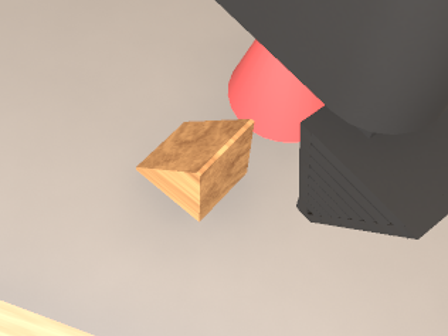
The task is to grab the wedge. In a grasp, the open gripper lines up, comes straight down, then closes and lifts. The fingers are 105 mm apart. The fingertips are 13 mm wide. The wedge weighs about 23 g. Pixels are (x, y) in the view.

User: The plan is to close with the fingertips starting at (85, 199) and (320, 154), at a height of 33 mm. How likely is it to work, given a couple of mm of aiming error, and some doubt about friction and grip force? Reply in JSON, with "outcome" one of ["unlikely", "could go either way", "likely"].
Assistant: {"outcome": "could go either way"}
